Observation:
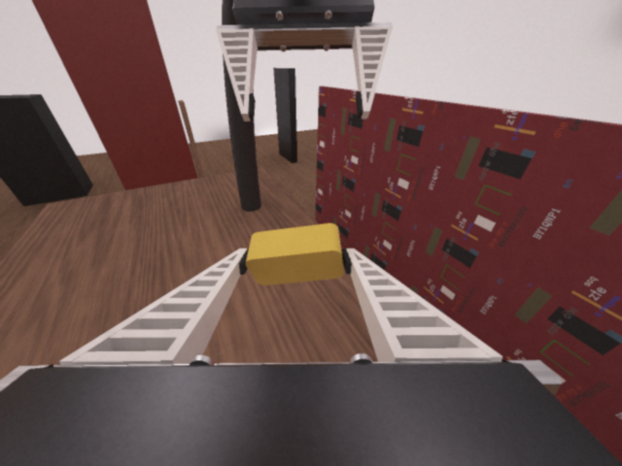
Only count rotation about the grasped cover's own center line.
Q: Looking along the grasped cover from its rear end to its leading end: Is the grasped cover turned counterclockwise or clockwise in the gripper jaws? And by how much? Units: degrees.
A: 10.1° counterclockwise
